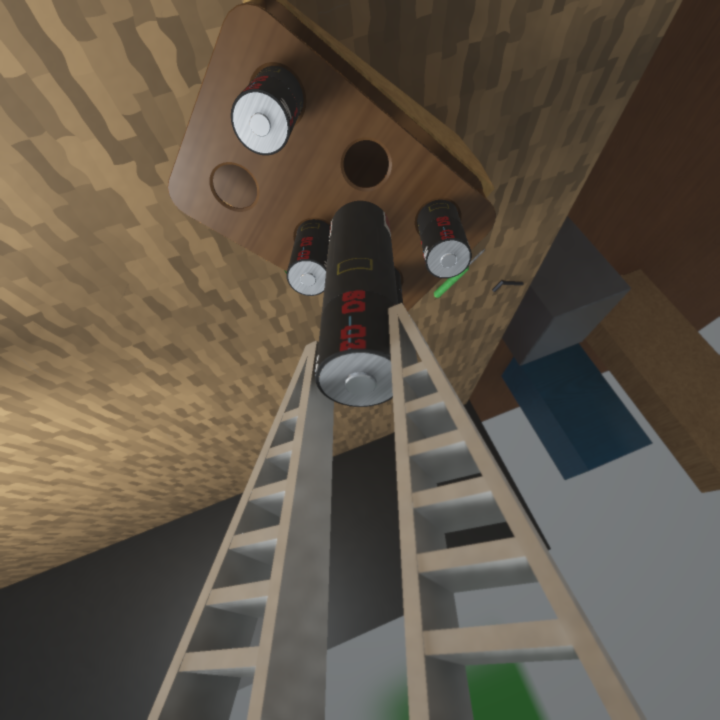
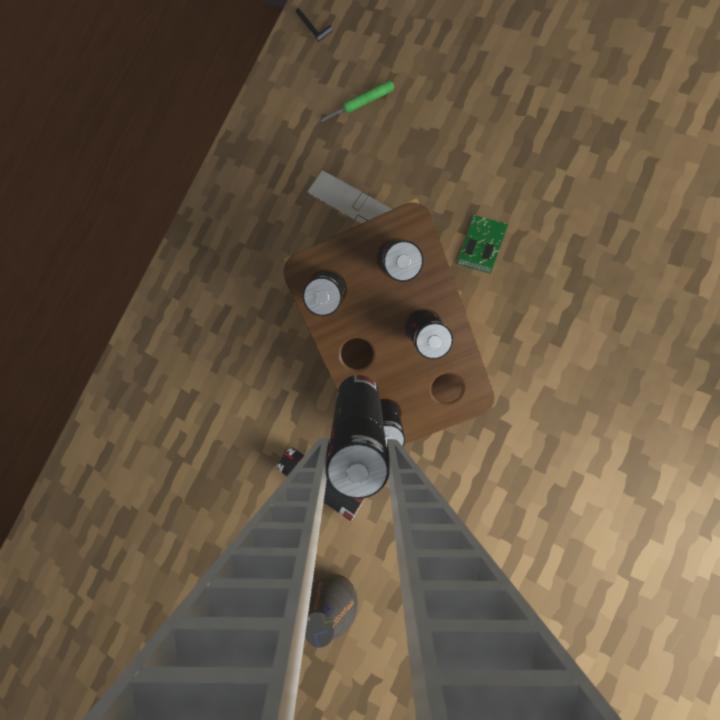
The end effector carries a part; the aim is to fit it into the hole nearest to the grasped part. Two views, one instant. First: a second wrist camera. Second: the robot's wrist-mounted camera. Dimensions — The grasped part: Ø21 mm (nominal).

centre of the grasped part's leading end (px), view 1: (360, 229)
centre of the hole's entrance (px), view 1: (366, 165)
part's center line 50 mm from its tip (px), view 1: (360, 323)
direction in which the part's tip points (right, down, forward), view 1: [0.00, -0.73, 0.68]
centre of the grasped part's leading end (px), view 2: (358, 394)
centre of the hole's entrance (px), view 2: (357, 354)
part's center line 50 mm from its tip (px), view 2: (357, 442)
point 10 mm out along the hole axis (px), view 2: (357, 358)
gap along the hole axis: 64.5 mm
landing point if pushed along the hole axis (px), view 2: (358, 357)
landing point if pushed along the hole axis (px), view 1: (361, 162)

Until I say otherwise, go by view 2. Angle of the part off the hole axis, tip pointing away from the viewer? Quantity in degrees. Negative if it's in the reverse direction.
1

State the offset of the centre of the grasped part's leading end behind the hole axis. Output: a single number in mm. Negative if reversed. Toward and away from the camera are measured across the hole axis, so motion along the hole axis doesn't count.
2.3

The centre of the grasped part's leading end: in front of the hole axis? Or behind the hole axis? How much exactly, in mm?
behind, 2.3 mm
